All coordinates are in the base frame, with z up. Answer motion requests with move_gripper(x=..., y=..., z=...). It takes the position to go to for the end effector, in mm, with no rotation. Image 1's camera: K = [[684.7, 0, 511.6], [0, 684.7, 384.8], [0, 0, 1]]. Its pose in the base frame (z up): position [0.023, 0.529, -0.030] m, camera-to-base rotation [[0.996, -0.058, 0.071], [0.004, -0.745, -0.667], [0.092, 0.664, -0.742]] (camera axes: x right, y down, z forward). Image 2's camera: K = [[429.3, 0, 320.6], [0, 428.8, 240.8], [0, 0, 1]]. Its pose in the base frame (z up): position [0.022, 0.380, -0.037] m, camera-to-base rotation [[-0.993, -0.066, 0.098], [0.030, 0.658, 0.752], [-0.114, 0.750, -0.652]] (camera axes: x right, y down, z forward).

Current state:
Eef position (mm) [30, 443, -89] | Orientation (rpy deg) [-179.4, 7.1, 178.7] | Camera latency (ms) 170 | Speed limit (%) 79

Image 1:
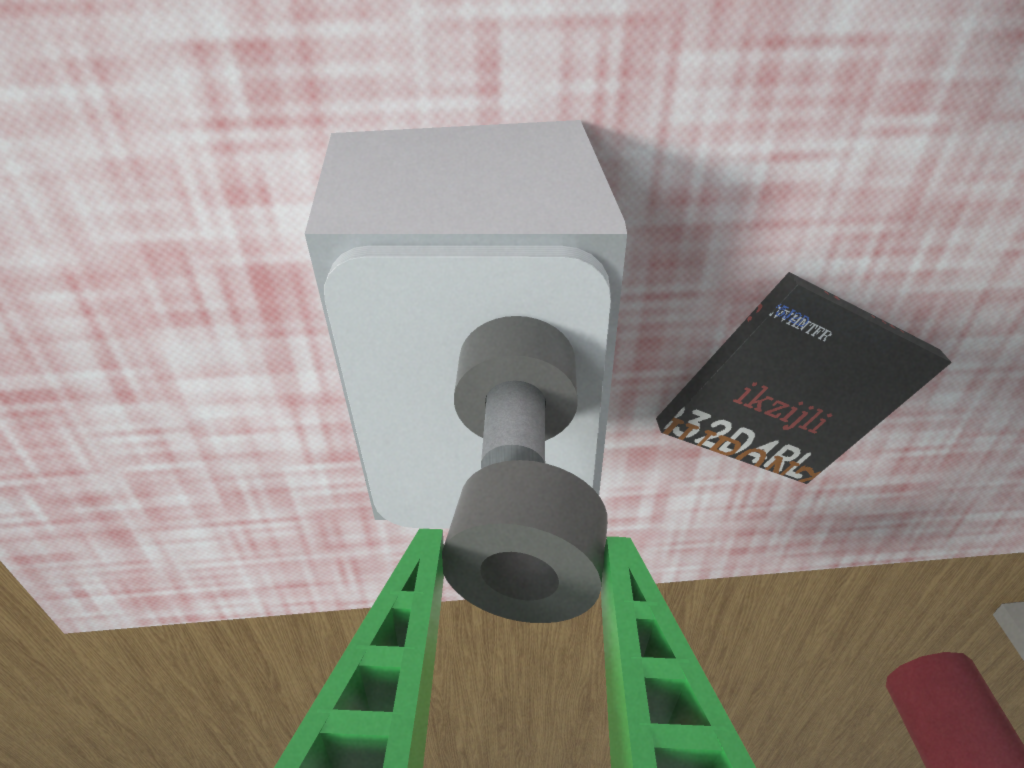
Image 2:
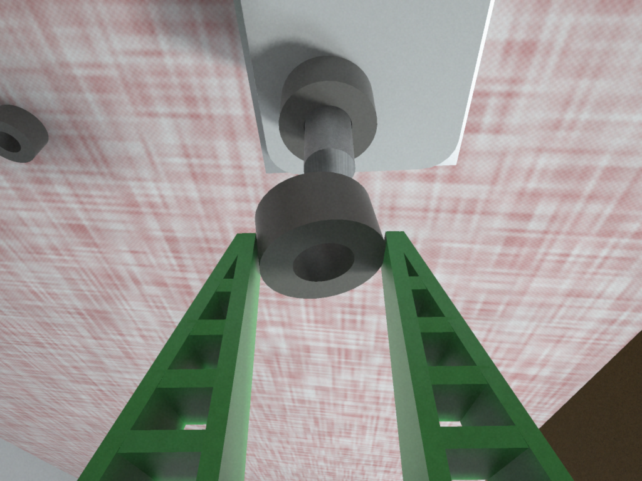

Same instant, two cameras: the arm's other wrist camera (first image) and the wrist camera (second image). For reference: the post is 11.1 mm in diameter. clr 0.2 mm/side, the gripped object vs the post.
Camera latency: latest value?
170 ms

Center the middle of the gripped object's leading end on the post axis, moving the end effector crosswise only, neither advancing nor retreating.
move_gripper(x=27, y=441, z=-89)
